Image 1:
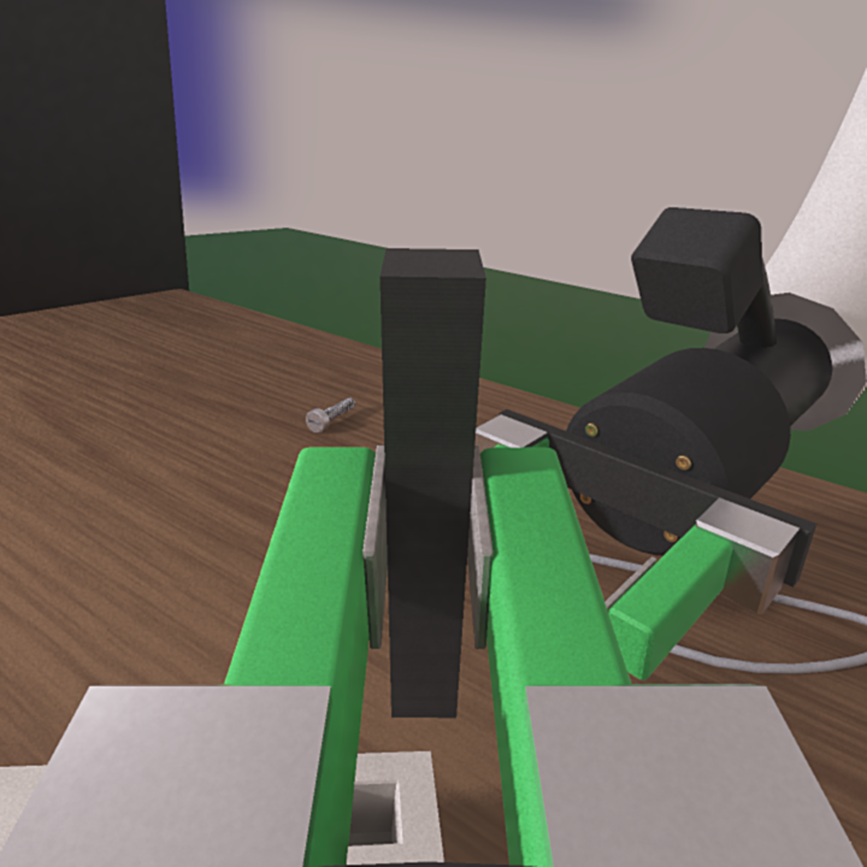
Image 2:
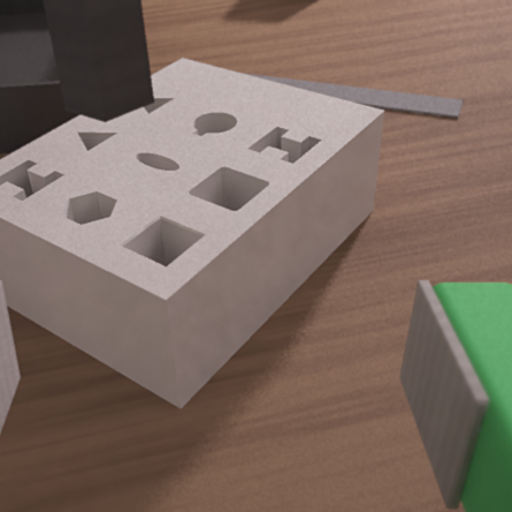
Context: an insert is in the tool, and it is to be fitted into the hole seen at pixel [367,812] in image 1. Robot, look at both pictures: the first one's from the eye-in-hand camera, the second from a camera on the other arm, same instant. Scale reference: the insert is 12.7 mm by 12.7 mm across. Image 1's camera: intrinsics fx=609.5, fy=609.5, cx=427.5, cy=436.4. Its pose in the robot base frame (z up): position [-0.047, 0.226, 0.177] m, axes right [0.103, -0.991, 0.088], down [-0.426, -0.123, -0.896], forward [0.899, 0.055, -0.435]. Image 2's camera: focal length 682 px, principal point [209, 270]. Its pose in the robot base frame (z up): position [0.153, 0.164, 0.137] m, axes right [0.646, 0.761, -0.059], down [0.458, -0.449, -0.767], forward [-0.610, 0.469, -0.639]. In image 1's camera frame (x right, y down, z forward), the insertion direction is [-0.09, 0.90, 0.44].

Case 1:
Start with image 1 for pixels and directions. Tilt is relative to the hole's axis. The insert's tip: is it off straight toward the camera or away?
Away, by 6°.

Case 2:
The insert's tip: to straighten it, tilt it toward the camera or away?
Toward, by 6°.

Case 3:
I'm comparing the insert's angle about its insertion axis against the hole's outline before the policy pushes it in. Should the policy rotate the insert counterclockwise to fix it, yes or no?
Yes.

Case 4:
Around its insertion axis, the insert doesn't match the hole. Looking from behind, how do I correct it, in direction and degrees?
Counter-clockwise by 6°

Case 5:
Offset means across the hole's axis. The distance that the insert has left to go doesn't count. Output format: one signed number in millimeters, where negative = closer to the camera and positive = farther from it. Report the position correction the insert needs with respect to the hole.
-1.1

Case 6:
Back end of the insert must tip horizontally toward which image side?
Right
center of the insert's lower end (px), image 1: [424, 689]
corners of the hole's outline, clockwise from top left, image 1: [337, 784], [396, 781], [400, 842], [335, 845]
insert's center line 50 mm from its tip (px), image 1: [428, 491]
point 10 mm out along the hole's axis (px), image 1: [369, 783]
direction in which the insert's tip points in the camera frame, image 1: [-0.02, 0.85, 0.53]
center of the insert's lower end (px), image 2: [110, 106]
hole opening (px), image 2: [162, 239]
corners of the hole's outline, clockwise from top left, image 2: [122, 245], [159, 216], [203, 234], [166, 265]
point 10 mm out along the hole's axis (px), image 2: [158, 205]
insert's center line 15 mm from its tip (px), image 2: [97, 28]
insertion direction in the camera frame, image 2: [0.06, 0.77, 0.64]
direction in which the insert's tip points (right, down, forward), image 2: [0.09, 0.84, 0.54]
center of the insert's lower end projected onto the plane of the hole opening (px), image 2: [135, 260]
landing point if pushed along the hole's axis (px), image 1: [409, 811]
